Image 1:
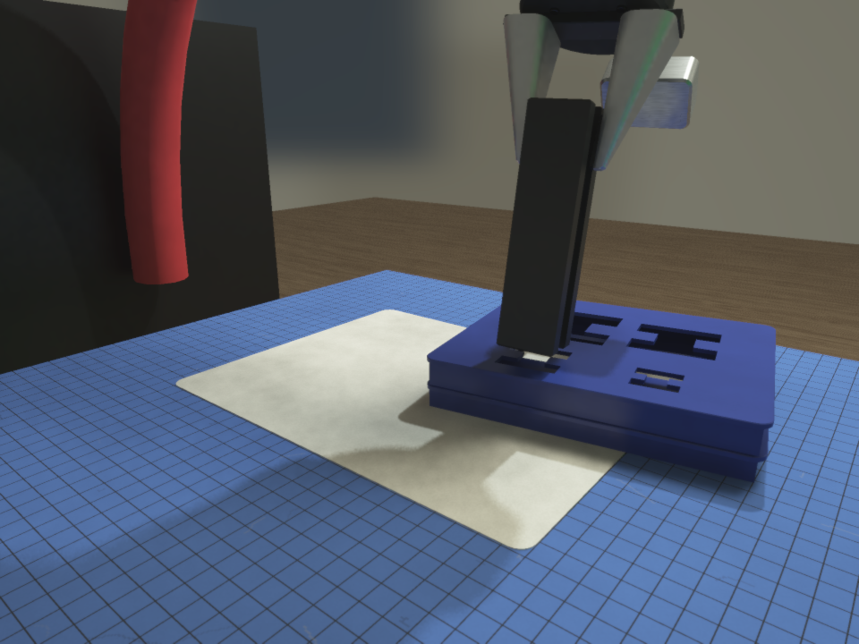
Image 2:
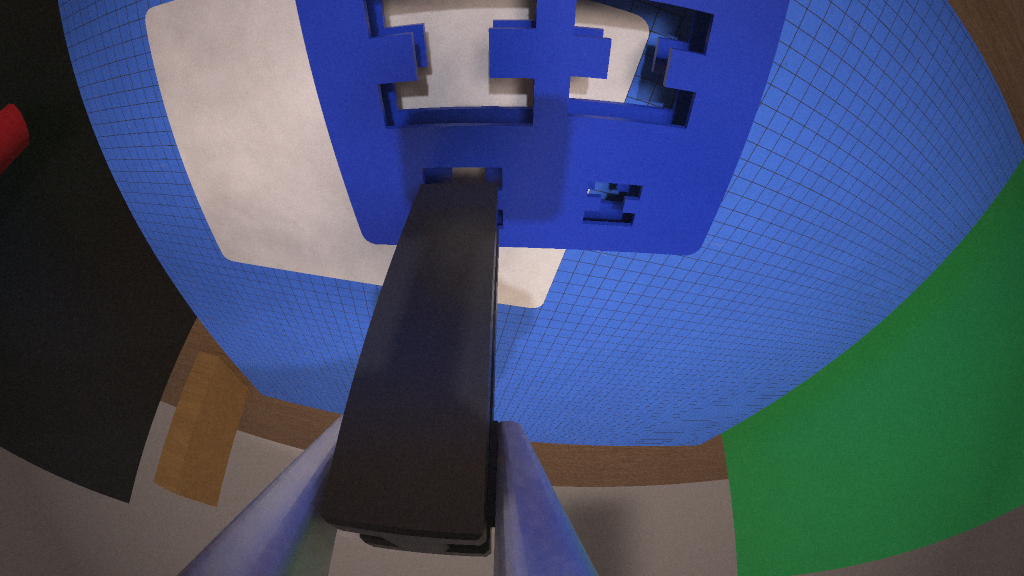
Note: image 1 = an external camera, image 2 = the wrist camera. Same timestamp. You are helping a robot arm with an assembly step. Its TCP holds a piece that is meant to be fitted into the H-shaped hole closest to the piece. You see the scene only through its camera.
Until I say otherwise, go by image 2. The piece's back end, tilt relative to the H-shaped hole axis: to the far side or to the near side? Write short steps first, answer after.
Leading end at [461, 214]
50 mm back along its center line: [447, 295]
If it were straight, that would be at [442, 308]
The difference has a component of 12.1 px to the near side
At about 1.73 px/mm, that's 12.1 / 1.73 = 7.0 mm
Its back end leans asin(7.0 / 50) = 8° that way, so its leading end points to the far side
So: near side
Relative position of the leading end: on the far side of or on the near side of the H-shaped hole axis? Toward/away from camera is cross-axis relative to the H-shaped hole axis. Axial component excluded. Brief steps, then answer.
Image 2: leading end at [461, 214], H-shaped hole at [464, 199]
Image 1: leading end at [533, 346], H-shaped hole at [534, 357]
Let g be the gap along the axis, d the offset away from image 2's camera, and s the offset to the right in image 2
s ≈ 0.4 mm
In image 2 it looks 6.3 mm out along the axis: 0.62 g + 0.78 d = 6.3
In image 1 it looks 6.3 mm out along the axis: 0.93 g - 0.31 d - 0.2 s = 6.3
Solving: g = 7.6 mm, d = 2.1 mm
So: far side
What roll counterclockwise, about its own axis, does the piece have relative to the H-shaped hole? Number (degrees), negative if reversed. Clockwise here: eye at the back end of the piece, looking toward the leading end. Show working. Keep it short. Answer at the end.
Across its leading end, its midline runs from [428, 214] to [496, 213]
Matched to the H-shaped hole, that would run from [428, 214] to [496, 213]
So it's rolled about 0°
So: 0
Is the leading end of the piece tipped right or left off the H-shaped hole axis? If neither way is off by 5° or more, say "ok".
ok
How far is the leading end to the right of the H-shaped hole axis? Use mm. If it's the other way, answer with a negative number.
0.4
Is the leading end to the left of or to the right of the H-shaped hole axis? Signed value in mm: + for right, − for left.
0.4
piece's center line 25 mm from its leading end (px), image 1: [539, 301]
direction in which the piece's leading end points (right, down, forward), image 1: [-0.10, 0.97, 0.22]
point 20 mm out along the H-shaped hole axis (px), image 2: [457, 229]
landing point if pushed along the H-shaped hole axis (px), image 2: [464, 203]
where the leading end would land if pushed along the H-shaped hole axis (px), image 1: [532, 358]
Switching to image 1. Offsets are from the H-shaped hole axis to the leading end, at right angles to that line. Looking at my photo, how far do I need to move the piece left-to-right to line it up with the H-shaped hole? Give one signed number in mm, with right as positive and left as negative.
+0.8 mm
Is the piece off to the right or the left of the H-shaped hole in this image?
The left
